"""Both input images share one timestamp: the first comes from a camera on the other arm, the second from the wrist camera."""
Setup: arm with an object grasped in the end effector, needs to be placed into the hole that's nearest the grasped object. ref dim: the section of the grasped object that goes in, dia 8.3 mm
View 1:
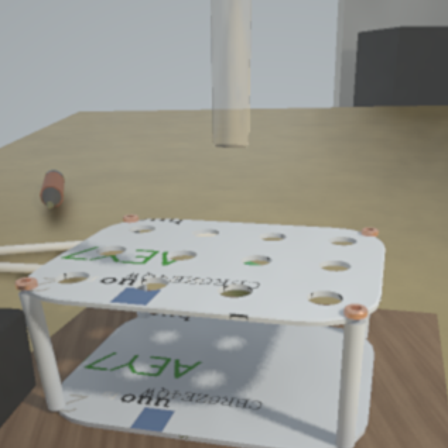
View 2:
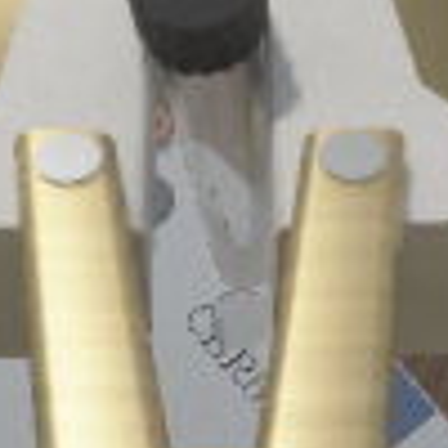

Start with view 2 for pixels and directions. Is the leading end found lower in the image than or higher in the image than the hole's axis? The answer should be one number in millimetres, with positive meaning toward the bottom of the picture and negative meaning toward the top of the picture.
-0.2
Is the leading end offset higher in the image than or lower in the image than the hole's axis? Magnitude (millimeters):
Higher, 0.2 mm
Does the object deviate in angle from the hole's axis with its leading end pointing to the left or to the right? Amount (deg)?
Right, 3.6°
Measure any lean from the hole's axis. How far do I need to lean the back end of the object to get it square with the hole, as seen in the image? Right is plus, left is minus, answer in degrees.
3.6°
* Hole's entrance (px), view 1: (235, 290)
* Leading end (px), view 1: (230, 146)
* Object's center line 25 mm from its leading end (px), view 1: (231, 16)
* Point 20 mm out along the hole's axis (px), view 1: (232, 213)
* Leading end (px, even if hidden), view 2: (245, 258)
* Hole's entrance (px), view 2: (241, 319)
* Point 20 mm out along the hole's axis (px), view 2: (244, 288)
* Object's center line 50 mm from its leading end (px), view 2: (222, 130)
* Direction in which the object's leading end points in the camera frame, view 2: [0.06, 0.48, 0.88]
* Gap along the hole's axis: 35.4 mm
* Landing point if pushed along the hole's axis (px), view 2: (240, 317)
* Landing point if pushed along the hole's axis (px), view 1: (236, 290)
